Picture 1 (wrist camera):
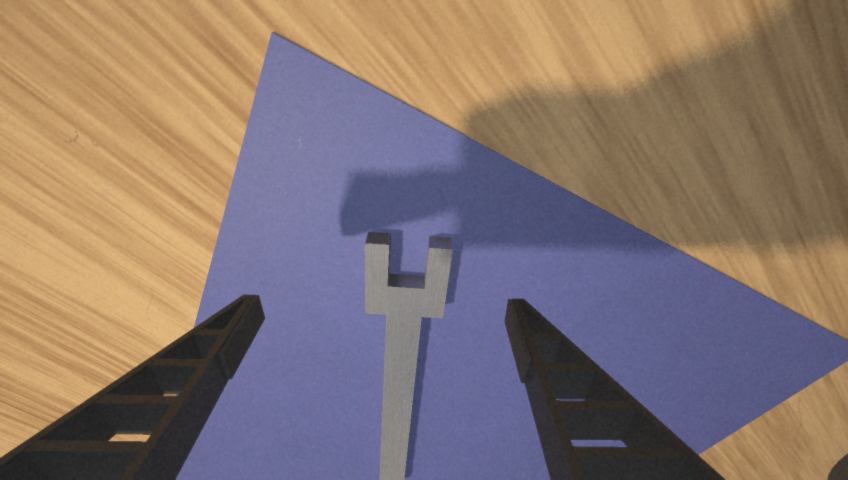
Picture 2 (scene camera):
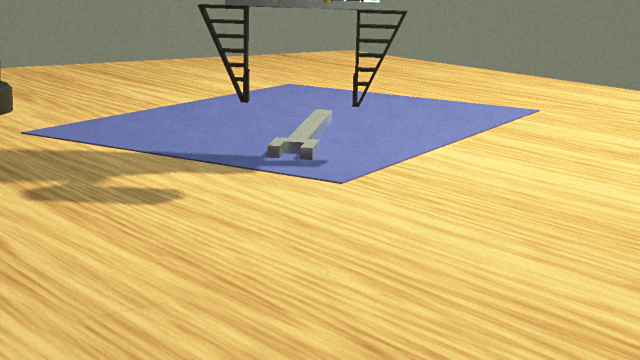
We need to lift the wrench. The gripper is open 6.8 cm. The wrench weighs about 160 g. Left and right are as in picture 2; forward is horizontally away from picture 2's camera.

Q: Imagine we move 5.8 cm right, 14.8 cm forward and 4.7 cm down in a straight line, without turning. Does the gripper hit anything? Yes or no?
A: Yes
